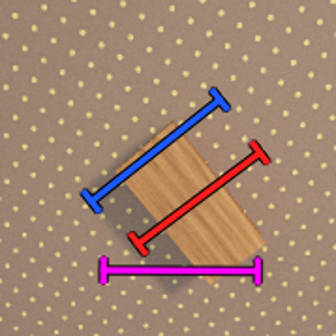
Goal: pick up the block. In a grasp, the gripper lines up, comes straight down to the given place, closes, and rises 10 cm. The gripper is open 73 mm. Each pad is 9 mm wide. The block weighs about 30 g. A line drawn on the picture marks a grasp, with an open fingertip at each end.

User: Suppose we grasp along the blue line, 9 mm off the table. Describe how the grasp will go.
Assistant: It's held firmly, and lifts cleanly.
